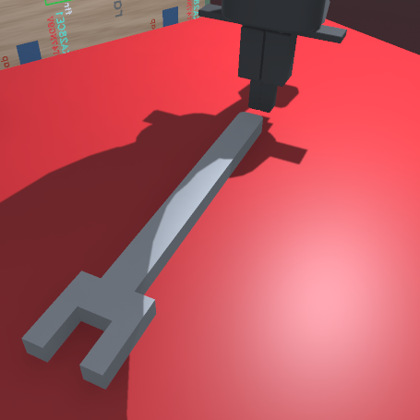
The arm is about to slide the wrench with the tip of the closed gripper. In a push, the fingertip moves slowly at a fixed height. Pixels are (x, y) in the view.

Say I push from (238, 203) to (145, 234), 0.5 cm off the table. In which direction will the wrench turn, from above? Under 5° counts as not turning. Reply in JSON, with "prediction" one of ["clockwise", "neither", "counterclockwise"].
{"prediction": "neither"}
